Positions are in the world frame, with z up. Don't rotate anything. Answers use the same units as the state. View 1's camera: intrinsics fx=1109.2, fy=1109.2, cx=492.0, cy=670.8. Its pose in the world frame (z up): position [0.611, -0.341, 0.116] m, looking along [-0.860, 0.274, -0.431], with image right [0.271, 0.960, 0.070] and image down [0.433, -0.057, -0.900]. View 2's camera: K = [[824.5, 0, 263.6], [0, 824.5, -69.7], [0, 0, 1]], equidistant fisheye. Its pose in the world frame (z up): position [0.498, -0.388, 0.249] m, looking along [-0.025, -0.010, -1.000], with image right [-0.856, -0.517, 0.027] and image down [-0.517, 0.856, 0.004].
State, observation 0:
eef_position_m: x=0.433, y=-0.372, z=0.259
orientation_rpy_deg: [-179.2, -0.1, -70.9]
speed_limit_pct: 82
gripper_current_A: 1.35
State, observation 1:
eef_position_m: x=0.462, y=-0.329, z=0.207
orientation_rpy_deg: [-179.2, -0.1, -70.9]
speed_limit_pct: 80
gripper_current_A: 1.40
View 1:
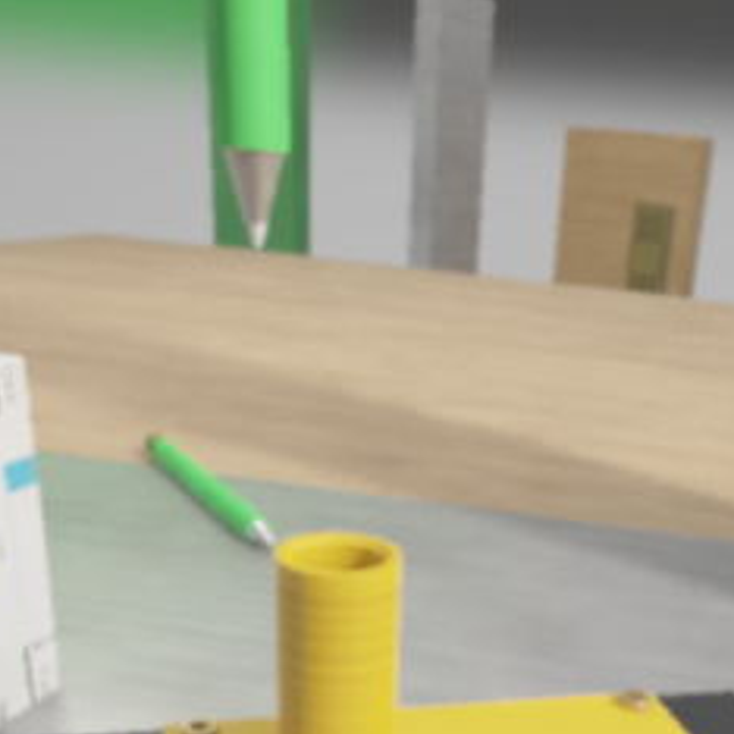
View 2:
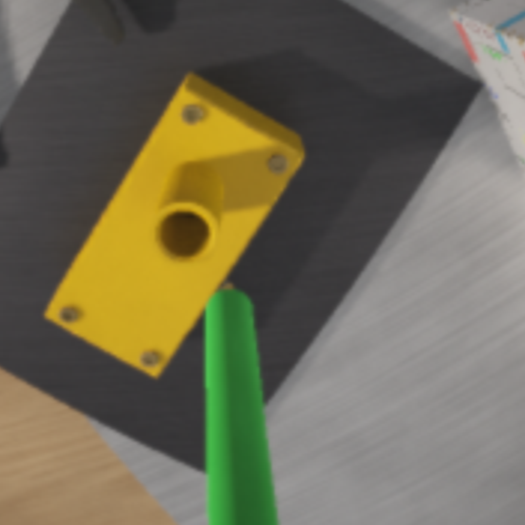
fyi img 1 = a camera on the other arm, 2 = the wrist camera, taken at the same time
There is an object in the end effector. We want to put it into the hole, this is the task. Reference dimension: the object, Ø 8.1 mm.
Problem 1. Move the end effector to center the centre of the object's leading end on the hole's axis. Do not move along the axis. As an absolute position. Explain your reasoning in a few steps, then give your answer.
Now at x=0.462, y=-0.329, z=0.207
Move by x=0.007, y=0.009, z=0.000
x: 0.462 + 0.007 = 0.469
y: -0.329 + 0.009 = -0.320
z: 0.207 + 0.000 = 0.207
Answer: x=0.469, y=-0.320, z=0.207

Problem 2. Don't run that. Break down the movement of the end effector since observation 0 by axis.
x=0.029, y=0.043, z=-0.052
